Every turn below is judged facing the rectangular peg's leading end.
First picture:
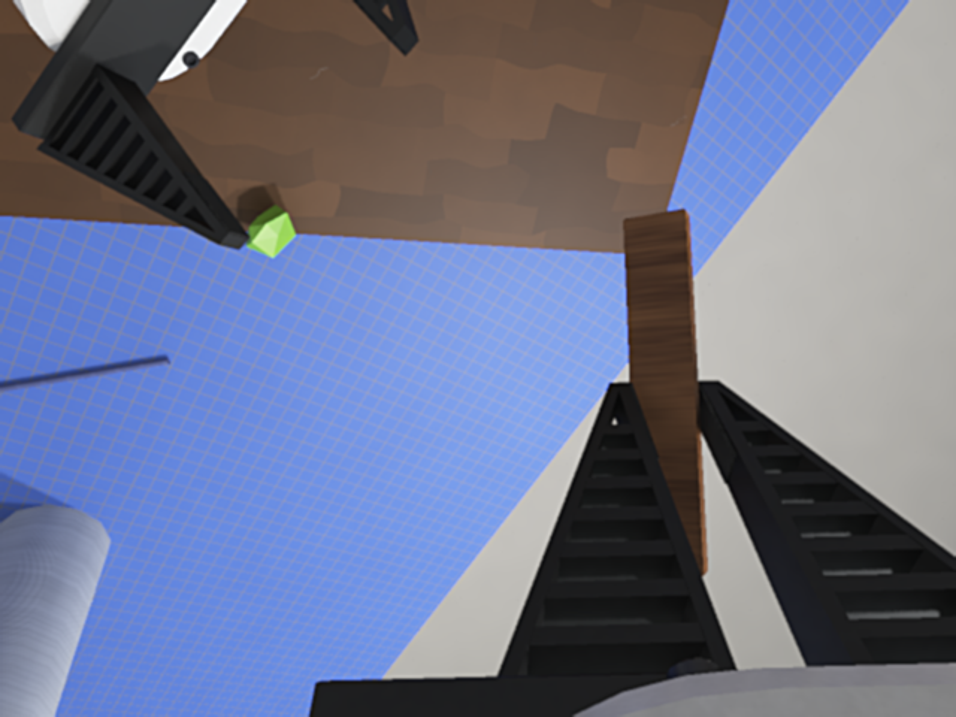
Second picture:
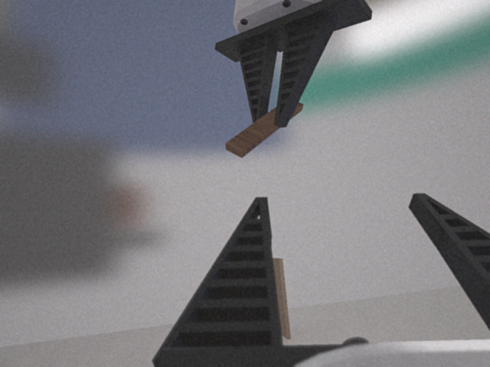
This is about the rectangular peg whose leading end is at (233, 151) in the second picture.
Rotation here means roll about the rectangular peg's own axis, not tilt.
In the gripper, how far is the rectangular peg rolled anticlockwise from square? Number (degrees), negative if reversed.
-29.2
